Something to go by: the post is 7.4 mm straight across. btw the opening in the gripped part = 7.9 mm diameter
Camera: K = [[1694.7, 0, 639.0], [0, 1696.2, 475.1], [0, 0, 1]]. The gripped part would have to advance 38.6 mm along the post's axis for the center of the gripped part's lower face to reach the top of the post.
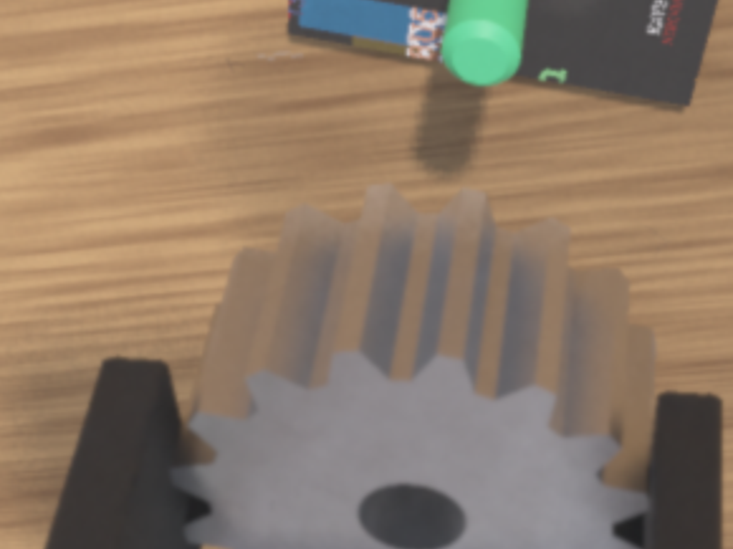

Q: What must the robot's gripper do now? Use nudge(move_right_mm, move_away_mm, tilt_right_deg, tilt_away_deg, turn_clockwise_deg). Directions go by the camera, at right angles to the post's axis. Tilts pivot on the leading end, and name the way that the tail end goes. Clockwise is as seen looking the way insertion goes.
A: nudge(-0.1, 0.1, 0, 0, 0)
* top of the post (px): [479, 60]
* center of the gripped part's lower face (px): [437, 354]
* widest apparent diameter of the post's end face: 56 px
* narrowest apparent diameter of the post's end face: 45 px
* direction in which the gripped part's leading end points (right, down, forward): [0.03, -0.76, 0.65]
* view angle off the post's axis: 36°
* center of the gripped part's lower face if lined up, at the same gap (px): [435, 354]
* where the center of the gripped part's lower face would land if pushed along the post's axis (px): [481, 60]
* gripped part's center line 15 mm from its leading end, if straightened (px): [415, 500]
